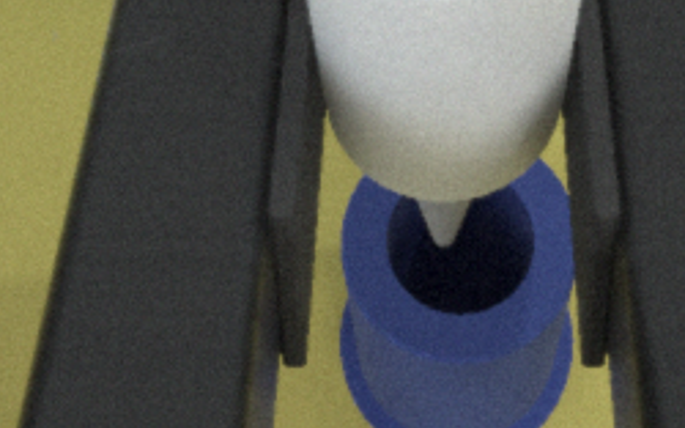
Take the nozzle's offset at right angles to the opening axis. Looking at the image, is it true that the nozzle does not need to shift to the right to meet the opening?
No
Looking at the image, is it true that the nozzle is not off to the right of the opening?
Yes
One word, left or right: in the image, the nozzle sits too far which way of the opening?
left
